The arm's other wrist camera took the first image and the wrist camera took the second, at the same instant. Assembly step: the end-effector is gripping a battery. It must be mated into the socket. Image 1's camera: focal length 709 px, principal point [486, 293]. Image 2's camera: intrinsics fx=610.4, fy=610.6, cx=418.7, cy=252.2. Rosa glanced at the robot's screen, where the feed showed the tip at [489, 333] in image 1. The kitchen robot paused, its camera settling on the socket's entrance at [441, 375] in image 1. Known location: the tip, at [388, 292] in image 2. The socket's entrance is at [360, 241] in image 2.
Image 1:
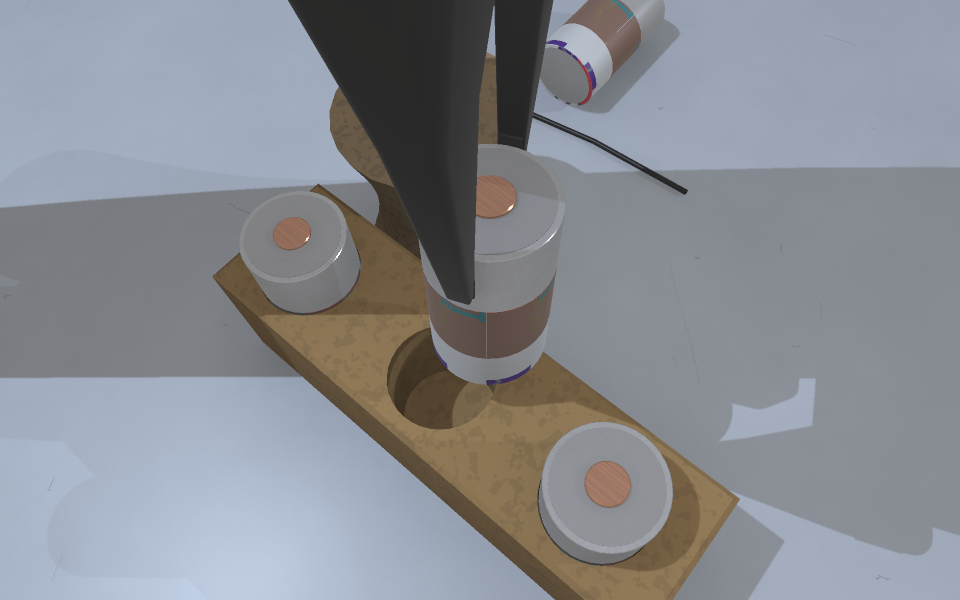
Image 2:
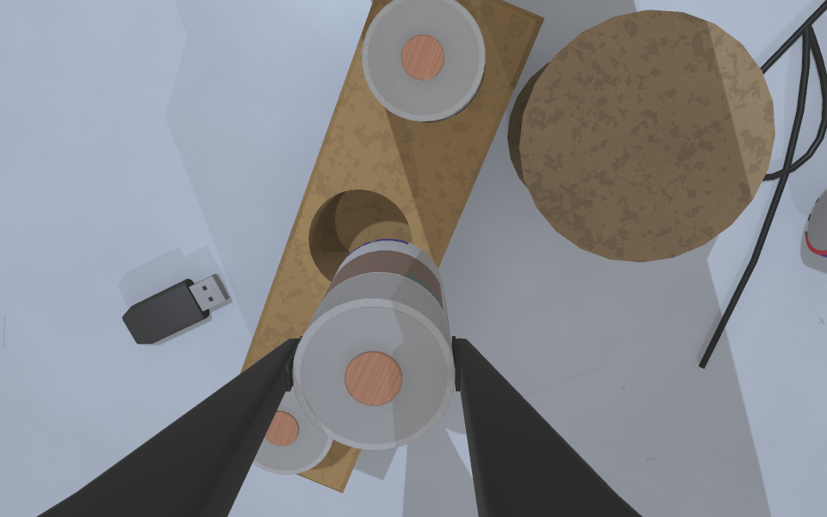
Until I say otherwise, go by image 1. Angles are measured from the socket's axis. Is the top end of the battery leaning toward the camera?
No

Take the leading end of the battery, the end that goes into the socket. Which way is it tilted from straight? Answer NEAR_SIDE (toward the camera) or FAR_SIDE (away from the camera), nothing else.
NEAR_SIDE

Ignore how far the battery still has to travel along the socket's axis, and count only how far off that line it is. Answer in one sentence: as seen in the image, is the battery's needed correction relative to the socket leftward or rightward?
Its needed correction is leftward.

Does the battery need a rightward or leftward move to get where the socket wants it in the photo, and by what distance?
Leftward, 15.8 mm

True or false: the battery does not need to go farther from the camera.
True

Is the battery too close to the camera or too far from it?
Too far

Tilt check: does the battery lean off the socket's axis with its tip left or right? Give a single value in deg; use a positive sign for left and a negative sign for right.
2

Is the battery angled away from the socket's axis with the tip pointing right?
No
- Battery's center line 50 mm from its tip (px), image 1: [489, 229]
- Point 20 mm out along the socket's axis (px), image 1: [435, 350]
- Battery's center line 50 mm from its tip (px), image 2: [377, 356]
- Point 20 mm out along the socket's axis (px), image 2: [347, 255]
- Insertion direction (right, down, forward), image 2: [0.08, -0.21, 0.97]
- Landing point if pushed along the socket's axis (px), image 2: [395, 278]
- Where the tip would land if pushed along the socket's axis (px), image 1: [490, 354]
